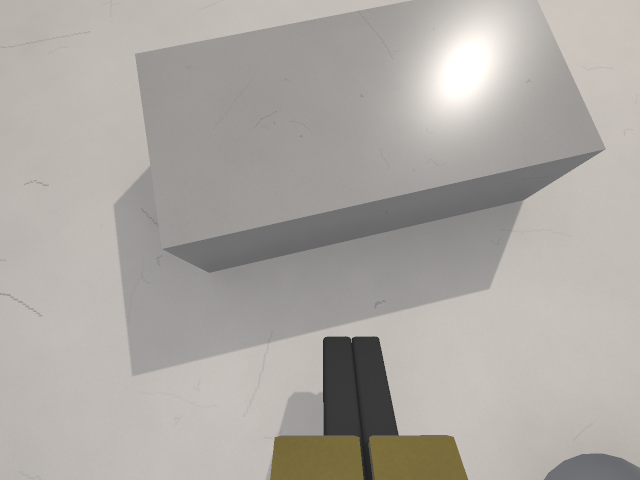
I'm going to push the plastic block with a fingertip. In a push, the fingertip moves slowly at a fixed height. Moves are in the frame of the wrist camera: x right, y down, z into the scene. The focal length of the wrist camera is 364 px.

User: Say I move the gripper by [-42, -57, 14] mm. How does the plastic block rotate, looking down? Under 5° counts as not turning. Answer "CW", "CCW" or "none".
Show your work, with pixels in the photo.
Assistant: The push goes from [349, 355] to [228, 183].
In the photo, it goes mostly up.
The center of mass is at [355, 136]. Projected to the push's height, it's at [354, 143].
The push's line passes left of the center of mass.
Pushing up, left of the center of mass, turns it clockwise.
Answer: CW

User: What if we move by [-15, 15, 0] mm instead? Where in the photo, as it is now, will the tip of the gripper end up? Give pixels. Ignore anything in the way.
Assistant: [301, 401]

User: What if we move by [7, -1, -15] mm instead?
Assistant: [380, 368]
